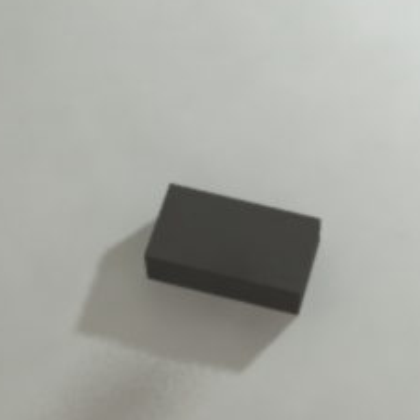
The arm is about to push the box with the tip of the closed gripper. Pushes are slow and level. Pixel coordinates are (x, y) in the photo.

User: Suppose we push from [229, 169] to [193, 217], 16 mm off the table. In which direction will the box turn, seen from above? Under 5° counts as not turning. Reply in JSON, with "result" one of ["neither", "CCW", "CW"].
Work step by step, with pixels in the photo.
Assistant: In the photo, it goes mostly down.
The center of mass is at [233, 248].
The push's line passes left of the center of mass.
Pushing down, left of the center of mass, turns it counterclockwise.
Answer: {"result": "CCW"}
